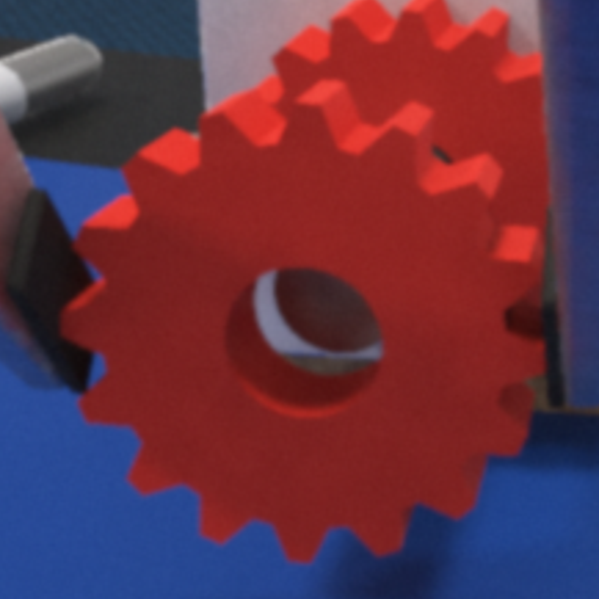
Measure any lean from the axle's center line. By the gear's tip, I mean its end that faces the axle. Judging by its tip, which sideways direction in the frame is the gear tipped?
Left
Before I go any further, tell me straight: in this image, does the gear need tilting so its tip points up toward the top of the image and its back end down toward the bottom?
Yes
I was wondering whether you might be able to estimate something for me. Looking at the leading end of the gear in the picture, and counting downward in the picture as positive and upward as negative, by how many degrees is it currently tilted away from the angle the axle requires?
+5°
